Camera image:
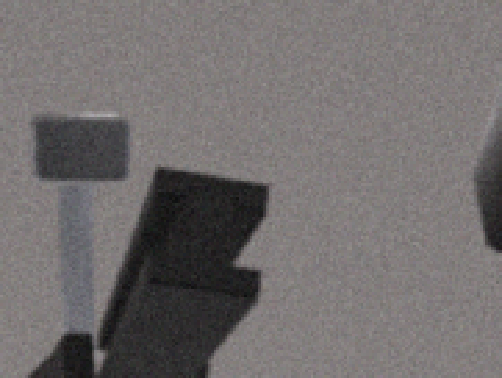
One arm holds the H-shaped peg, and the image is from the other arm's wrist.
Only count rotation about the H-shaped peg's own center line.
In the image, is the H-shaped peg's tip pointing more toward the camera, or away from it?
Toward
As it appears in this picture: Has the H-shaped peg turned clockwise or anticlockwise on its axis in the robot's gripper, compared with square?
Clockwise
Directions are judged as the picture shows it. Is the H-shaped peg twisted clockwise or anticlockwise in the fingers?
Clockwise
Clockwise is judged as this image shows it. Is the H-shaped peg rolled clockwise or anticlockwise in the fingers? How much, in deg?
9.8° clockwise
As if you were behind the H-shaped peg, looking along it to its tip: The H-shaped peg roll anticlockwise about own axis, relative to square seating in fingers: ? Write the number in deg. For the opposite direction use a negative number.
9.8
